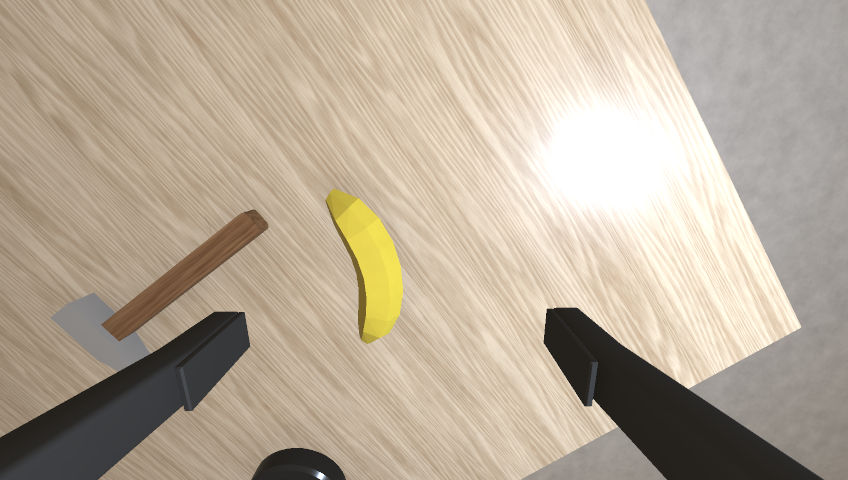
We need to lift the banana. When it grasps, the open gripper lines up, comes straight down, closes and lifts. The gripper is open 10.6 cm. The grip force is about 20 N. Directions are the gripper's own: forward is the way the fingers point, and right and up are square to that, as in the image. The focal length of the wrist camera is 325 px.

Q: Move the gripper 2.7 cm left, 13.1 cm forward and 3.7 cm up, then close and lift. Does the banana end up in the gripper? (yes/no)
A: no

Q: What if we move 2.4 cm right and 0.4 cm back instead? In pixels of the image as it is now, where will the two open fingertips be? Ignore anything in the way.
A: [310, 334] and [618, 331]

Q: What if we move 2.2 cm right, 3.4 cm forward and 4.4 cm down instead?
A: [340, 372] and [556, 370]

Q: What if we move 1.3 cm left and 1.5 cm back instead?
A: [181, 354] and [520, 350]

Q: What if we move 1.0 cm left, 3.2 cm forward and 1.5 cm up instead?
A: [257, 261] and [498, 258]
